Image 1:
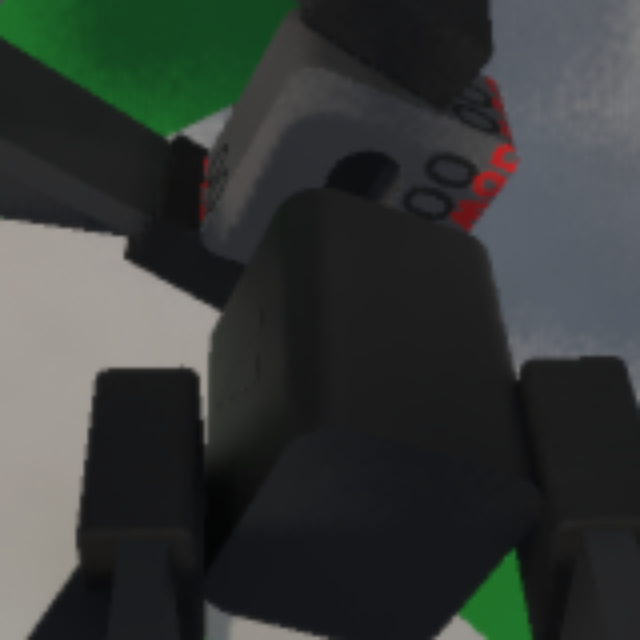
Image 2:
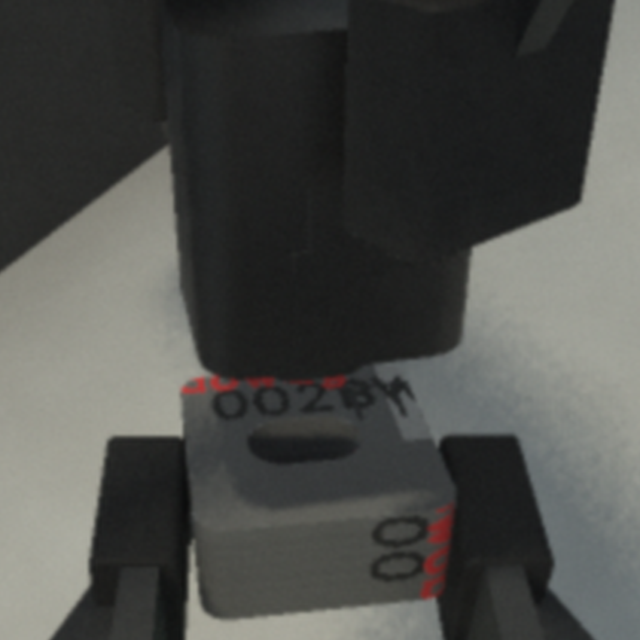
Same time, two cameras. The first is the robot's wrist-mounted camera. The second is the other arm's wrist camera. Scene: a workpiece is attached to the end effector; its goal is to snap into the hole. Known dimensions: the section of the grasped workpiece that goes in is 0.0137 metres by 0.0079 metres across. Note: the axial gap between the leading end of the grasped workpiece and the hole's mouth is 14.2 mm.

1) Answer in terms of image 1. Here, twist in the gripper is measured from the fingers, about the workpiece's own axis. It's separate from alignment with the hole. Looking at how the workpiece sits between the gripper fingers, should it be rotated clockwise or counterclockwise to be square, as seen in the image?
Counterclockwise
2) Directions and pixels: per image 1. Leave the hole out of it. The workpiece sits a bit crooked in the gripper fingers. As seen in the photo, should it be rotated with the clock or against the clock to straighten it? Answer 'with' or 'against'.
against
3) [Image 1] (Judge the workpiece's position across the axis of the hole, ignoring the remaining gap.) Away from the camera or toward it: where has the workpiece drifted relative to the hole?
Toward it
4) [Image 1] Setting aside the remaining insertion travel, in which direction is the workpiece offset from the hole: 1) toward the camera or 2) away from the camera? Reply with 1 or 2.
1
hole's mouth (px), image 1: (355, 196)
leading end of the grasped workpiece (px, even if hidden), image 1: (342, 261)
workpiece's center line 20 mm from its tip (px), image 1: (351, 371)
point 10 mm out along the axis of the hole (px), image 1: (360, 243)
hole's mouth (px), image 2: (304, 439)
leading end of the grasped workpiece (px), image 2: (314, 362)
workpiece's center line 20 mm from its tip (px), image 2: (315, 220)
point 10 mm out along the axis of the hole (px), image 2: (305, 378)
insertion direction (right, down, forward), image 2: [0.02, 0.83, 0.55]
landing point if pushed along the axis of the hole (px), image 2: (312, 450)
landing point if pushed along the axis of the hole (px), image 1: (336, 193)
